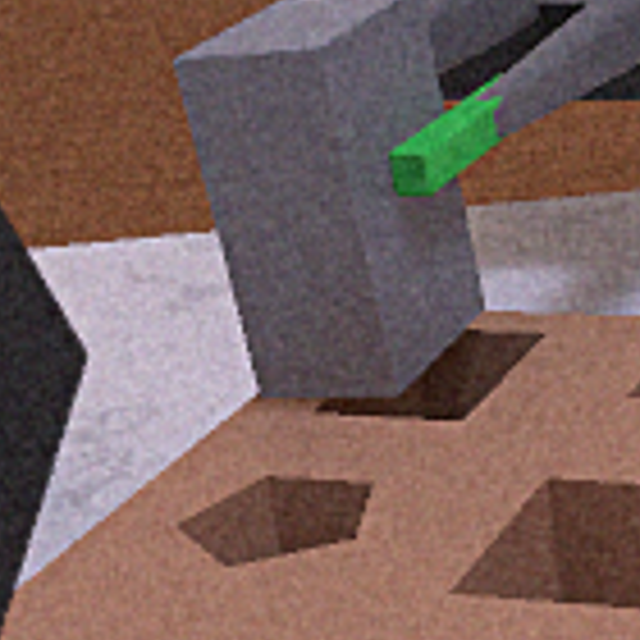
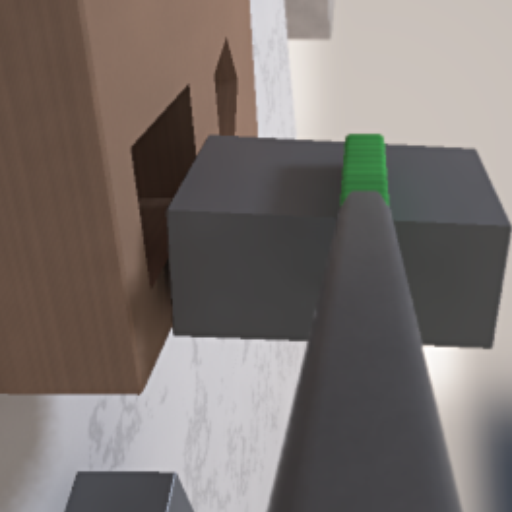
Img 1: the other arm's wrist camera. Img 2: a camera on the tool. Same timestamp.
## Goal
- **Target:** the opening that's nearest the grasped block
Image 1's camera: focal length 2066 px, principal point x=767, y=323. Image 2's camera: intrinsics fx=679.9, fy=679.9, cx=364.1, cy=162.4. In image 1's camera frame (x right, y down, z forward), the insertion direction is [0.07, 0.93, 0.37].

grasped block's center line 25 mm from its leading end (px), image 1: x=343, y=208
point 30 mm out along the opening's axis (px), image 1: x=409, y=195
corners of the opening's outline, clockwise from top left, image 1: x=312, y=413, x=410, y=327, x=548, y=332, x=461, y=421
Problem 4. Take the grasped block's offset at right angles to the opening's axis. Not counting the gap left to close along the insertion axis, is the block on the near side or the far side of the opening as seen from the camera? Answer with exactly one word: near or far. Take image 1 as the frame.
far
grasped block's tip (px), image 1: x=377, y=352
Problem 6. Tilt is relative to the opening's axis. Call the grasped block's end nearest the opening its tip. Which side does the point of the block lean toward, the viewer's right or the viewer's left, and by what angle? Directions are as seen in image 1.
The viewer's right, 3.9°
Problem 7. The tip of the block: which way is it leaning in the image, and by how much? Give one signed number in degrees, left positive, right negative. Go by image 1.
-3.9°
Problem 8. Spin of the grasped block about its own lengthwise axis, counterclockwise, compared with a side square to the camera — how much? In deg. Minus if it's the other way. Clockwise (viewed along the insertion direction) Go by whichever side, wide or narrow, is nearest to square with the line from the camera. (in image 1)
-30.8
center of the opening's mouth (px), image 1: x=434, y=371
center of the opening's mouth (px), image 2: x=171, y=177
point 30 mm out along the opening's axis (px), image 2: x=335, y=177
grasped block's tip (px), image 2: x=191, y=226
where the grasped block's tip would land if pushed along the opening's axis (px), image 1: x=379, y=368
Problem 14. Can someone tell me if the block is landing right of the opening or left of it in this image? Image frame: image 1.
It's landing left of it.
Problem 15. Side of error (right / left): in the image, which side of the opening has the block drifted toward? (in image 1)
Left
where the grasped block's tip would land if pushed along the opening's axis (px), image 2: x=176, y=226
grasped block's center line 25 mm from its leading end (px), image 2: x=324, y=232
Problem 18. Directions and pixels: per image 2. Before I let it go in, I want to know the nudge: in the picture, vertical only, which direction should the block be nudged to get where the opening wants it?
Up
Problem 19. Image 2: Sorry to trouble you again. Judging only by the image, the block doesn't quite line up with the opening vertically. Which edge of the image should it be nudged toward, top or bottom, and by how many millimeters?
Top, 9 mm
